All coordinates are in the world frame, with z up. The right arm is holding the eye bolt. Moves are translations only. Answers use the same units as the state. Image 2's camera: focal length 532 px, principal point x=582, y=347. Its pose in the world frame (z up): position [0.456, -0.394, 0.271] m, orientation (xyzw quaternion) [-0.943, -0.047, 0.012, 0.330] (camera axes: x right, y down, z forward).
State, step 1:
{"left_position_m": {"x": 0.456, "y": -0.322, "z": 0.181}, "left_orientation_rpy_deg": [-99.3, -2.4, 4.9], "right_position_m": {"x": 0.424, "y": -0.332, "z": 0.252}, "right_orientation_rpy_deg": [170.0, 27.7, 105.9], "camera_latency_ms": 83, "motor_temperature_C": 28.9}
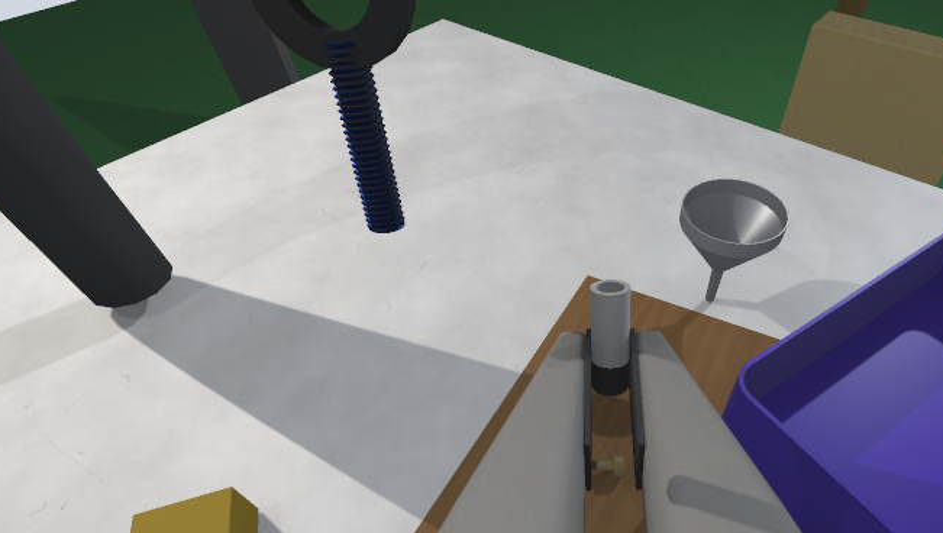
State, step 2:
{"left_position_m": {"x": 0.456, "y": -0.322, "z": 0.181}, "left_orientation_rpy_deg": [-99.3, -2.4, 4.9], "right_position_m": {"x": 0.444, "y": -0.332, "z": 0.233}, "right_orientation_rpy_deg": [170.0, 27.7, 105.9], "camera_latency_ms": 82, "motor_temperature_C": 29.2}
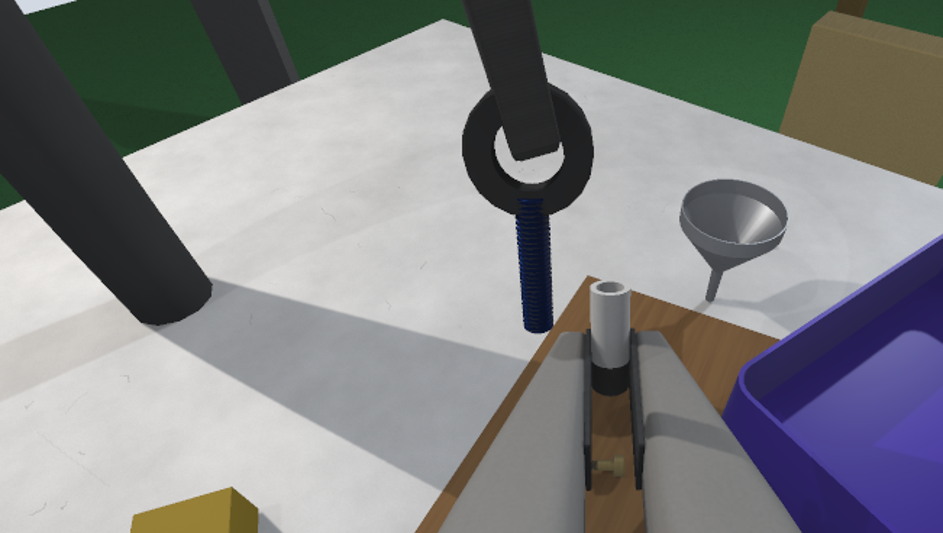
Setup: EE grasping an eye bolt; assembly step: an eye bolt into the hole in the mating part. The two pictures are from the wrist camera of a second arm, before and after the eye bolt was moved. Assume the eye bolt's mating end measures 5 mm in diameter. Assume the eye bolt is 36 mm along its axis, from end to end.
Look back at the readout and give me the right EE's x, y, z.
{"x": 0.444, "y": -0.332, "z": 0.233}
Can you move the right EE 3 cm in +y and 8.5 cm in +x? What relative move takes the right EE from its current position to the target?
{"x": 0.085, "y": 0.030, "z": 0.000}
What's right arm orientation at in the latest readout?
[170.0, 27.7, 105.9]
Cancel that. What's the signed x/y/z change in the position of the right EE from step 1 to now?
{"x": 0.020, "y": 0.000, "z": -0.019}
